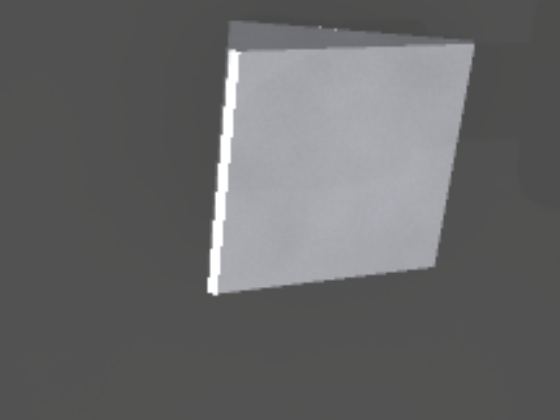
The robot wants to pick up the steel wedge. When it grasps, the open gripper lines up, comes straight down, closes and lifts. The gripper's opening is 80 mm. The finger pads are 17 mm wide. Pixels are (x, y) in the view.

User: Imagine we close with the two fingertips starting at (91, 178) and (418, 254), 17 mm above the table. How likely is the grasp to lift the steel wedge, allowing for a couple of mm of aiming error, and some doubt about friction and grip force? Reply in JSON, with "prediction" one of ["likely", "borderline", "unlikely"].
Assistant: {"prediction": "unlikely"}
